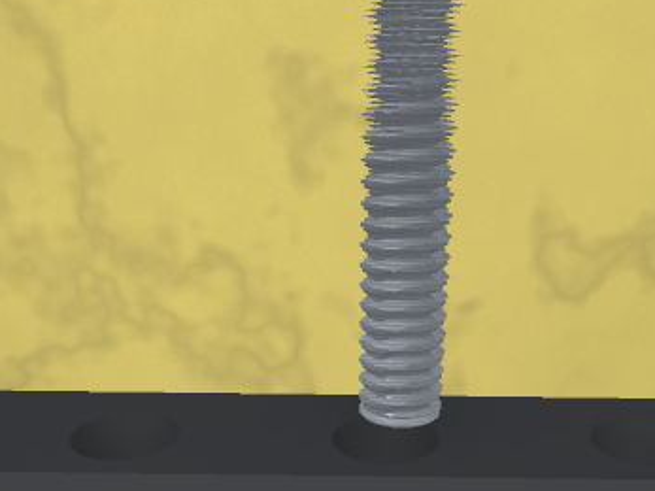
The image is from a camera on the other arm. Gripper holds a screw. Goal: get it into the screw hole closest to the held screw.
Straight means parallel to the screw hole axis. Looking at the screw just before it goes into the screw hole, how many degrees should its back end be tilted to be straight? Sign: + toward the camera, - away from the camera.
+2.2°
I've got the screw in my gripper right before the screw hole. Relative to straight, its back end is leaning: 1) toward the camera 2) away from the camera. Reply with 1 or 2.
2
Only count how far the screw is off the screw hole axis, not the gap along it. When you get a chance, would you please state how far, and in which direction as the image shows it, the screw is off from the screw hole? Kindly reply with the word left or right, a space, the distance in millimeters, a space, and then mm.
right 1 mm
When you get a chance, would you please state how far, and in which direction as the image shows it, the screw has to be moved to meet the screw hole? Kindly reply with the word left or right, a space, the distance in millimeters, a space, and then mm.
left 1 mm
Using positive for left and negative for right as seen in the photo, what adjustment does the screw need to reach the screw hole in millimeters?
+1 mm
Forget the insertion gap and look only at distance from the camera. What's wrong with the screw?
Too far from the camera.
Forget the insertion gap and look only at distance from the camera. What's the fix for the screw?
Move it toward the camera.
